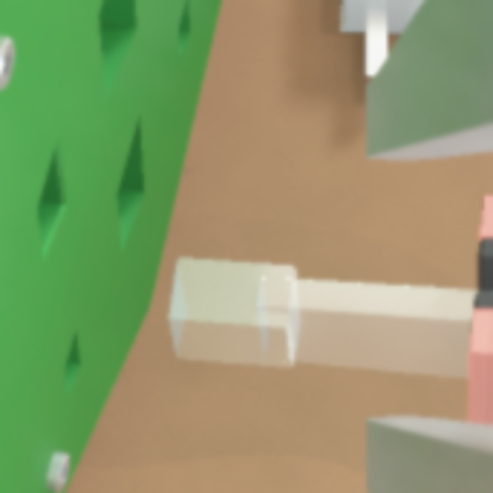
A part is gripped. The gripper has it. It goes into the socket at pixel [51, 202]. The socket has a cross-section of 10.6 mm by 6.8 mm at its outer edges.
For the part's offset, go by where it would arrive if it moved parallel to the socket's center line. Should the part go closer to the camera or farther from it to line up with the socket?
Closer
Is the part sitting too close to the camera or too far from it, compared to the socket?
Too far
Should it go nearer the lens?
Yes
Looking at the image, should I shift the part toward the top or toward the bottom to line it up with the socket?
Shift it toward the top of the image.
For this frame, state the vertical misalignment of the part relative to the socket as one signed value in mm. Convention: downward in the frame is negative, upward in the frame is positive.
-8 mm
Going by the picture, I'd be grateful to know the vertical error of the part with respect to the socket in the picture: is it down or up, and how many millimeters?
Down, 8 mm
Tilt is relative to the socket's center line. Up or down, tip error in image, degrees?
Down 7°
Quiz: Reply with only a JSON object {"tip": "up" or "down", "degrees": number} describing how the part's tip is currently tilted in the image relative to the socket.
{"tip": "down", "degrees": 7}
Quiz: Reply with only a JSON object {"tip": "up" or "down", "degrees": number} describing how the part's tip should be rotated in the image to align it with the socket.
{"tip": "up", "degrees": 7}
